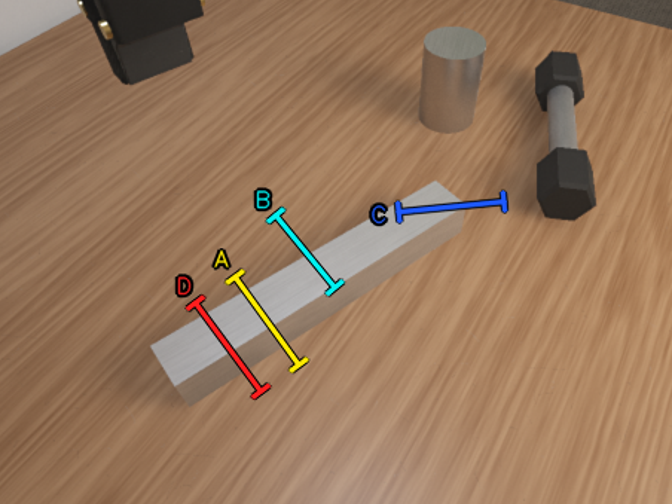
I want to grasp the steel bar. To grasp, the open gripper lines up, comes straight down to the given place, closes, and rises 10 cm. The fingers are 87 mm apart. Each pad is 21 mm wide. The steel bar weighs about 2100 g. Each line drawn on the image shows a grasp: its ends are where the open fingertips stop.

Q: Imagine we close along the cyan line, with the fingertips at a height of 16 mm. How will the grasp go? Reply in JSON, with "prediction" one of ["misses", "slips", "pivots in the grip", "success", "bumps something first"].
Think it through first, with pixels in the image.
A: Open fingertips: [275, 215] and [334, 287]
Way in: a finger hits the steel bar at [353, 274].
Answer: {"prediction": "bumps something first"}
